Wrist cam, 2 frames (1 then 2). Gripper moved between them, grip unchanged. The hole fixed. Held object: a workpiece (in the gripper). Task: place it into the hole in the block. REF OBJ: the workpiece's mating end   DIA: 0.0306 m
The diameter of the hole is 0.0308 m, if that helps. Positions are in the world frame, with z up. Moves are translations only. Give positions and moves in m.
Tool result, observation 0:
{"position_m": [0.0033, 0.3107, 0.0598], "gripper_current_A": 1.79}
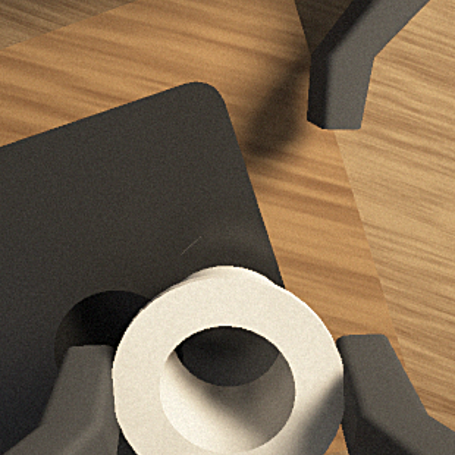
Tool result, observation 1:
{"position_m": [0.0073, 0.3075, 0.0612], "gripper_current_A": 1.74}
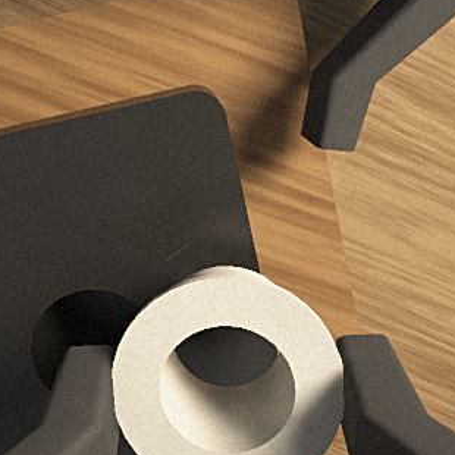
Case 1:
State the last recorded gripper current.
1.74 A

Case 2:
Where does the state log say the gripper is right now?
[0.0073, 0.3075, 0.0612]

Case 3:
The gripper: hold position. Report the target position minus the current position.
[0.0000, 0.0000, 0.0000]
